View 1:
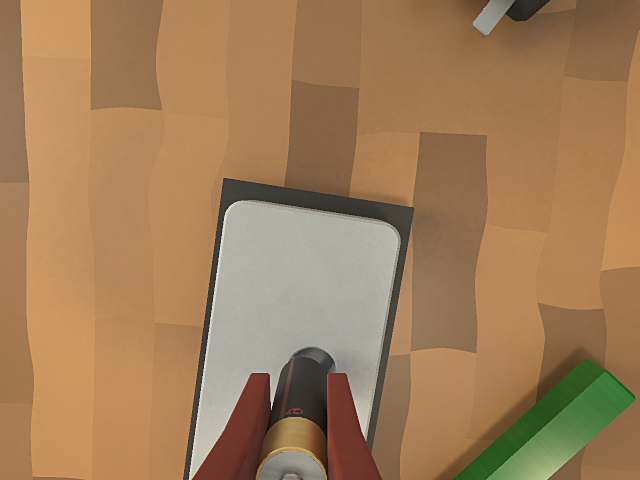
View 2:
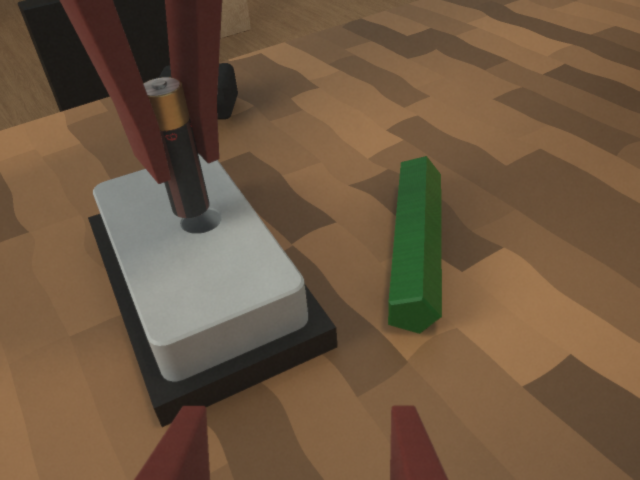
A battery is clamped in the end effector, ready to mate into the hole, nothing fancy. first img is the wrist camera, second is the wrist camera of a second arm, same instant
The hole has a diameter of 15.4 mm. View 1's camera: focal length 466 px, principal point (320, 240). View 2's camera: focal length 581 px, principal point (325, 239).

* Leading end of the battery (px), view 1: (303, 379)
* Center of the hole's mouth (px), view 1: (312, 371)
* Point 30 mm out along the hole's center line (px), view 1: (308, 416)
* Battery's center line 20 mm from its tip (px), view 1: (299, 410)
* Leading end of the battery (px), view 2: (191, 207)
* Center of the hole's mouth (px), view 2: (201, 220)
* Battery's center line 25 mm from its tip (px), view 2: (176, 151)
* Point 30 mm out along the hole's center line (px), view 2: (184, 155)
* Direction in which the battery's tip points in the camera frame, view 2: [0.06, 0.76, 0.65]
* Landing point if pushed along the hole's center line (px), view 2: (195, 222)
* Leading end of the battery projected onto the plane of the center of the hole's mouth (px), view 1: (304, 370)

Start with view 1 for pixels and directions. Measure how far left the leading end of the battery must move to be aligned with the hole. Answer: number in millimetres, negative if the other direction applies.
-2.5

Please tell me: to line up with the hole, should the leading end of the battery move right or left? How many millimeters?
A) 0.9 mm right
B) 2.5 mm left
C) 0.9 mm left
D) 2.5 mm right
D

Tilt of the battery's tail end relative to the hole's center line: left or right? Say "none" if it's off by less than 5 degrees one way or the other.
none
